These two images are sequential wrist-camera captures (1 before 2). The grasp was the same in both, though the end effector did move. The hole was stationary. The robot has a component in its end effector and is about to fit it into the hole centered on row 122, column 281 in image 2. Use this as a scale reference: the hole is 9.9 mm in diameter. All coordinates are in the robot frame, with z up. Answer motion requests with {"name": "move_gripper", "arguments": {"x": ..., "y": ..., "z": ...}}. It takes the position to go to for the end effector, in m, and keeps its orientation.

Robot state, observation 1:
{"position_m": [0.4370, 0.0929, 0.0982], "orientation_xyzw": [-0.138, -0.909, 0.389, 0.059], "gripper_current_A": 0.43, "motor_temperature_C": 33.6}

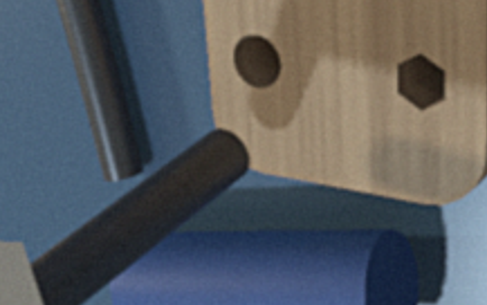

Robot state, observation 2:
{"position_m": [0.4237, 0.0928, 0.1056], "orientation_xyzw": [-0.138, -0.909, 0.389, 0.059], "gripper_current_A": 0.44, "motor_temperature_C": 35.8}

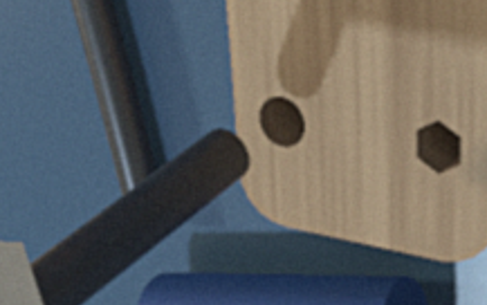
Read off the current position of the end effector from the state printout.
[0.4237, 0.0928, 0.1056]
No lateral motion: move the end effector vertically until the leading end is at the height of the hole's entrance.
{"name": "move_gripper", "arguments": {"x": 0.4237, "y": 0.0928, "z": 0.0863}}
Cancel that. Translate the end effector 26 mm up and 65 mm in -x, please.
{"name": "move_gripper", "arguments": {"x": 0.3587, "y": 0.0928, "z": 0.1316}}
